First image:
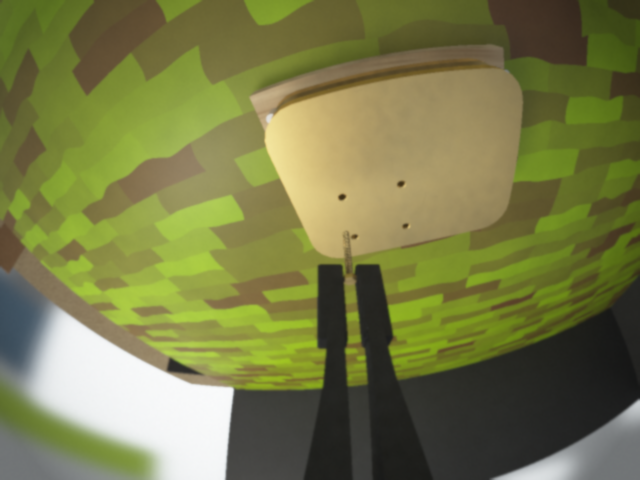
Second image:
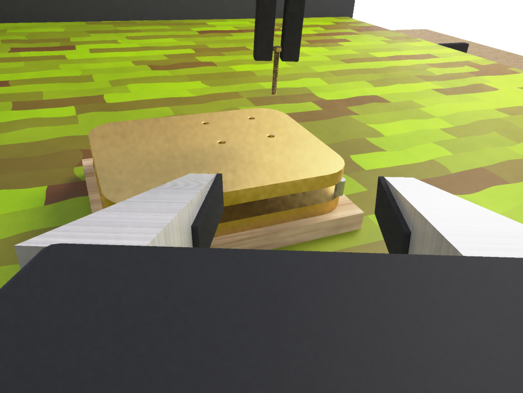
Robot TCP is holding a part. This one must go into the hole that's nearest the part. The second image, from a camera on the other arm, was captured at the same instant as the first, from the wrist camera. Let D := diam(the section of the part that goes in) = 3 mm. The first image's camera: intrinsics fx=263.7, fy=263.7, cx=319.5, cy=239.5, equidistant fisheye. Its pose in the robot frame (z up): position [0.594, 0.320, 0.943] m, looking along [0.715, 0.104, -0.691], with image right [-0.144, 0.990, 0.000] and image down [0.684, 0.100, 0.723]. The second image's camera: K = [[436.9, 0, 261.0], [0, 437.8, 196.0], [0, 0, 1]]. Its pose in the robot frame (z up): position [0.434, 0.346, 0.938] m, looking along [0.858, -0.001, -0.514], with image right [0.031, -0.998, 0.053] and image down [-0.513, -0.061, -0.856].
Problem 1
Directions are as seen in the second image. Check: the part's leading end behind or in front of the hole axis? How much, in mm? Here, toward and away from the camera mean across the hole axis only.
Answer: 0.3 mm behind
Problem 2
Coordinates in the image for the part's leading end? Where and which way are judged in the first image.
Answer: (345, 232)
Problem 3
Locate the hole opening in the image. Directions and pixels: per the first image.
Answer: (342, 197)
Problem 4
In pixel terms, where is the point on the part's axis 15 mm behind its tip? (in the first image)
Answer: (348, 259)
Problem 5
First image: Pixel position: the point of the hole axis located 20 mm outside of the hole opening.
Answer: (345, 224)
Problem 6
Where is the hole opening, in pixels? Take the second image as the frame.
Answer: (270, 135)
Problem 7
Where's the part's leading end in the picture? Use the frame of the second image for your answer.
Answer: (273, 94)
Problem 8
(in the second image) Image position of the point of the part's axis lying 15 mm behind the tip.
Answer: (275, 67)
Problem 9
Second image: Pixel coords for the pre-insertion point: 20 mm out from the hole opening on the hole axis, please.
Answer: (273, 102)
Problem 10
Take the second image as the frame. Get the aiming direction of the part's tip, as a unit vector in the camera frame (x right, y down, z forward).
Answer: [-0.06, 0.85, 0.52]
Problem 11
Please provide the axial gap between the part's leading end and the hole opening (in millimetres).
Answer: 24.7
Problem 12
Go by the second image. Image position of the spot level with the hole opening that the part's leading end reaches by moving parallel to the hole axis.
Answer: (270, 135)
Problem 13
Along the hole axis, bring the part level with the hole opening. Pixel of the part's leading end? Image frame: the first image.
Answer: (342, 197)
